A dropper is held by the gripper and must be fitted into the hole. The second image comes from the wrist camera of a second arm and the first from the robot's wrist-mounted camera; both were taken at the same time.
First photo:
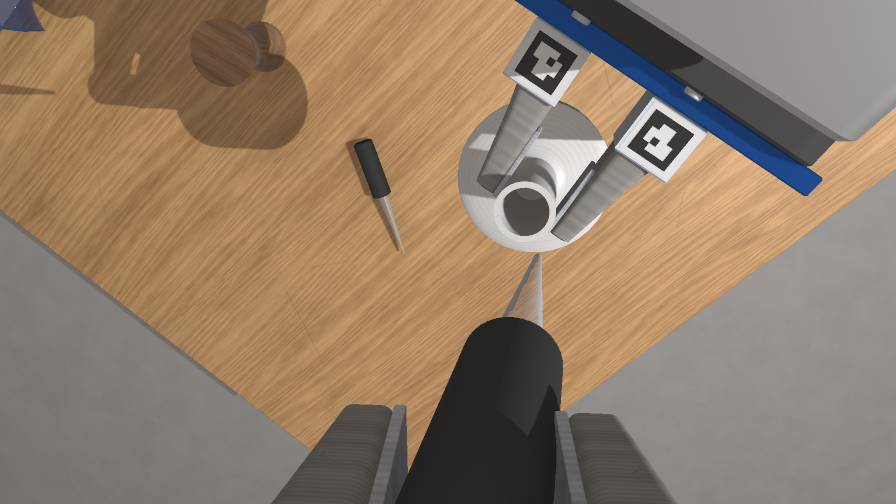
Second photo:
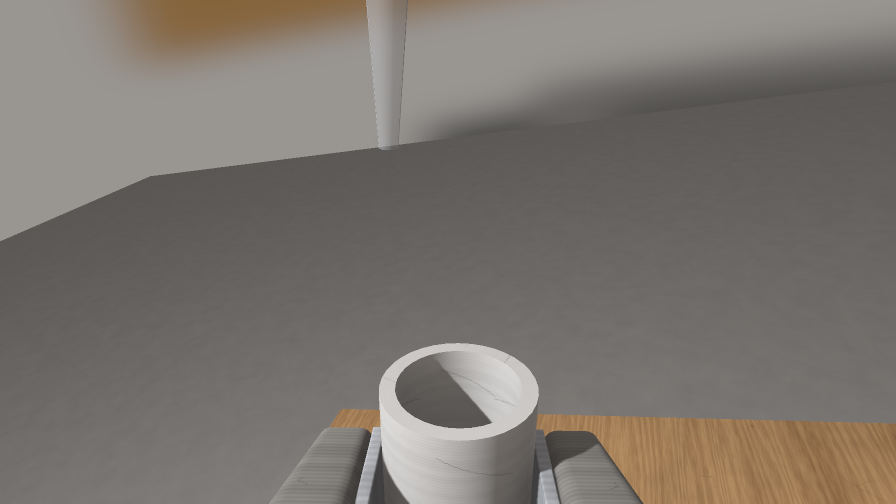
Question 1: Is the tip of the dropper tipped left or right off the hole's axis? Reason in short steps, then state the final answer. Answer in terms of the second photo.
Tip at [388, 148]
10 mm back along its center line: [387, 38]
If it were straight, that would be at [384, 38]
The difference has a component of 2.9 px right
At about 11.08 px/mm, that's 2.9 / 11.08 = 0.3 mm
Its tail end leans asin(0.3 / 10) = 2° that way, so its tip points left
So: left
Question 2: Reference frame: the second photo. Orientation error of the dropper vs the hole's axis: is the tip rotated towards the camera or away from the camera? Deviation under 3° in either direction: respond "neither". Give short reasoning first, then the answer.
If it were straight, the dropper would be seen about 77° from end-on
It's seen about 79° from end-on
Its tail end leans 79 - 77 = 2° away from the camera, so its tip points towards the camera
So: neither
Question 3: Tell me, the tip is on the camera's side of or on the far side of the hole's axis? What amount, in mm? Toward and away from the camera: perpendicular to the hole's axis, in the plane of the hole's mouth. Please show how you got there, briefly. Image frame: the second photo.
The second photo: tip at [388, 148], hole at [458, 385]
The first photo: tip at [538, 256], hole at [524, 212]
Let g be the gap along the axis, d the offset away from the second photo's camera, and s the offset to the right in the second photo
s ≈ -6.9 mm
In the second photo it looks 22.4 mm out along the axis: 0.81 g + 0.59 d + 0.04 s = 22.4
In the first photo it looks 9.7 mm out along the axis: 0.22 g + 0.93 d - 0.28 s = 9.7
Solving: g = 26.5 mm, d = 2.1 mm
So: far side, 2.1 mm
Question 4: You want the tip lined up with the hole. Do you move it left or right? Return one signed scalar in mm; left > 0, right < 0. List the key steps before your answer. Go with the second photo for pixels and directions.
Tip at [388, 148], hole at [458, 385]
Gap along the axis ≈ 26.4 mm
Pushed straight in, it lands at [397, 375]
Its miss has a component of 61.1 px left
Scale that way ≈ 8.83 px/mm
Offset = 61.1 / 8.83 = 6.9 mm
So: -6.9
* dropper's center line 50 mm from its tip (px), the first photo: [515, 347]
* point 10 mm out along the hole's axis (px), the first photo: [522, 220]
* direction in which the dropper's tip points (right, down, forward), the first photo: [0.22, -0.29, 0.93]
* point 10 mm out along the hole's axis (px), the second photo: [459, 306]
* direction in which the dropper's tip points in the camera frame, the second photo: [-0.03, 0.93, 0.36]
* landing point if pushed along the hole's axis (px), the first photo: [541, 230]
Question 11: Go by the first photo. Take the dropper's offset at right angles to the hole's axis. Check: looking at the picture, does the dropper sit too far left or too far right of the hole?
Too far right
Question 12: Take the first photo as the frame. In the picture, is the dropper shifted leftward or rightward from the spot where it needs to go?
It's shifted rightward.
